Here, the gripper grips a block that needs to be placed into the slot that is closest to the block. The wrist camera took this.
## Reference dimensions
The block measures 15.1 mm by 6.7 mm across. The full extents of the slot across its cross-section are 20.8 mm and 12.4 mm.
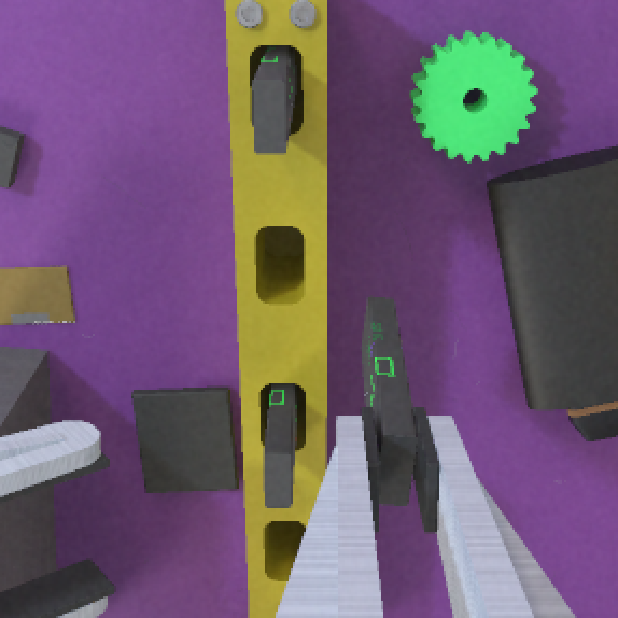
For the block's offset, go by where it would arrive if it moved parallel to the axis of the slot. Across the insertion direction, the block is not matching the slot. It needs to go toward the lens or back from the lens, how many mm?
Toward the lens, 13.2 mm.

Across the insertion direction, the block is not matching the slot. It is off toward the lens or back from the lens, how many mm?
Back from the lens, 13.2 mm.

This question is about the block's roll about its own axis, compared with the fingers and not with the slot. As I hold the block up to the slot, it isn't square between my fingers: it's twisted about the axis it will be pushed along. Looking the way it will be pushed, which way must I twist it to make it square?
Counterclockwise

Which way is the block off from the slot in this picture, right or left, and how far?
Right, 24.4 mm

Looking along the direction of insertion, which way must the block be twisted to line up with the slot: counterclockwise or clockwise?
counterclockwise

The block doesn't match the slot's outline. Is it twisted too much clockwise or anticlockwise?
clockwise
